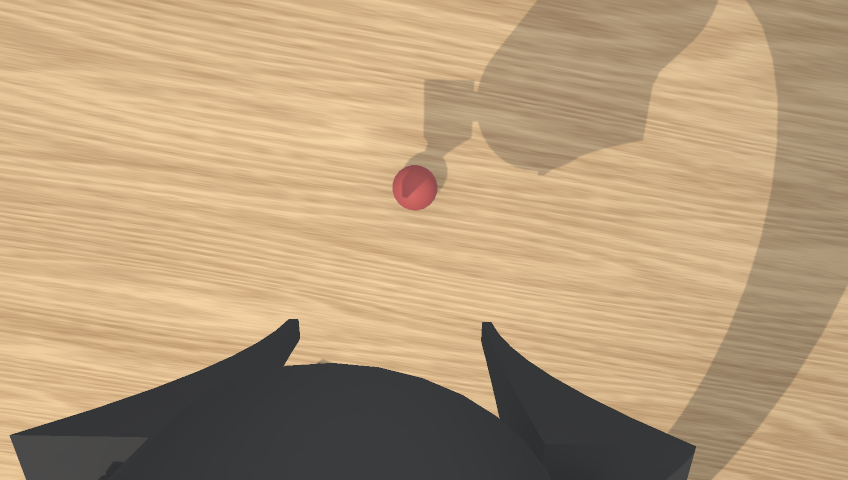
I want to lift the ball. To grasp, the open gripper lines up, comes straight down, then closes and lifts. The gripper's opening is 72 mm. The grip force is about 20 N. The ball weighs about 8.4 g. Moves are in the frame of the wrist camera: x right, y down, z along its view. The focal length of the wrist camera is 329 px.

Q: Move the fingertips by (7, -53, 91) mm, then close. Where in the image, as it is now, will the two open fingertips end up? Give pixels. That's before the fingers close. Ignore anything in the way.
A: (361, 213) and (468, 214)

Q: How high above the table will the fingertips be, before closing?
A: 18 mm

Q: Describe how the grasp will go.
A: It slips out as the fingers close.
